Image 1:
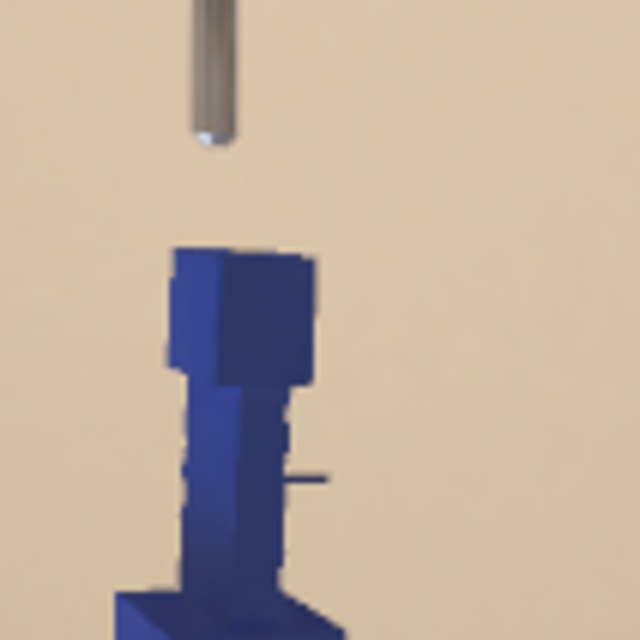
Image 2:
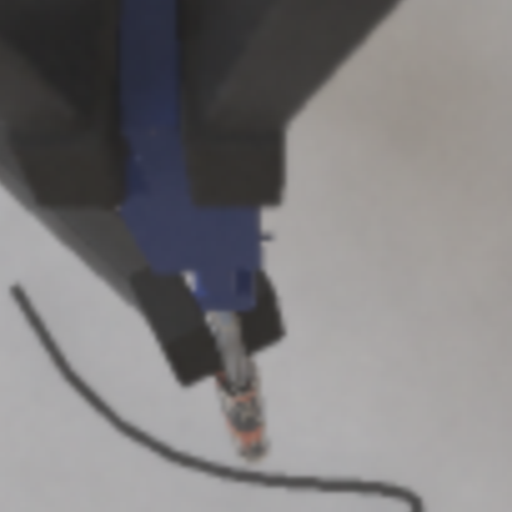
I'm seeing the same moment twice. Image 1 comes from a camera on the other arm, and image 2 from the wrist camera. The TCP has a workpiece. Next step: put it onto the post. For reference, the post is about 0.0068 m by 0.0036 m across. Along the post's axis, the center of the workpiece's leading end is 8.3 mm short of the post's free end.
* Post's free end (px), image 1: [214, 147]
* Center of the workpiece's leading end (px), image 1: [243, 251]
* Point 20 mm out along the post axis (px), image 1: [213, 394]
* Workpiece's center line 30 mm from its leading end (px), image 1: [226, 621]
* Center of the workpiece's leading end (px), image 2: [226, 275]
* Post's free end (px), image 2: [222, 311]
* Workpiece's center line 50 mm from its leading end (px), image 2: [188, 162]
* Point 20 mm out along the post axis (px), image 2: [215, 276]
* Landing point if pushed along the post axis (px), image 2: [229, 290]
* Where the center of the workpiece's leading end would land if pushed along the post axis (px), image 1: [243, 145]

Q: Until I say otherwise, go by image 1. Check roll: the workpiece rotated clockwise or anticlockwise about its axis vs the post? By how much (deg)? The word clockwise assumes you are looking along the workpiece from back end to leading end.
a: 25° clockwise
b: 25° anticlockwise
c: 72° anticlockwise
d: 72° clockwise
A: a

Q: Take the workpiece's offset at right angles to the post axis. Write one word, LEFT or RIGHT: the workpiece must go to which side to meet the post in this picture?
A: LEFT

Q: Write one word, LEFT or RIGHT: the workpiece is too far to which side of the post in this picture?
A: RIGHT

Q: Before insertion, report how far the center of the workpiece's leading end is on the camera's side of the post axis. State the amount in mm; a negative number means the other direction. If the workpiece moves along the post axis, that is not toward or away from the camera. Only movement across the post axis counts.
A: 3

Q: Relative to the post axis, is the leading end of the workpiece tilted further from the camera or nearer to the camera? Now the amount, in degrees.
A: 0°

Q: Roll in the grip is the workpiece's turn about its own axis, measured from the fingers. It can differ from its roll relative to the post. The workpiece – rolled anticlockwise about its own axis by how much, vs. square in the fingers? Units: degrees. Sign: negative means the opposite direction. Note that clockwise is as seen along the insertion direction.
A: 3

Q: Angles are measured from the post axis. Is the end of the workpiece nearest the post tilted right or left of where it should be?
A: right

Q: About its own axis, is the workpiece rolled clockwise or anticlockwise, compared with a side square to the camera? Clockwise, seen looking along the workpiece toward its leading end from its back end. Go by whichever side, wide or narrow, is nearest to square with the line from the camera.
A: Clockwise

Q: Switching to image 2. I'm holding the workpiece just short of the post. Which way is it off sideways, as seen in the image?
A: Right.
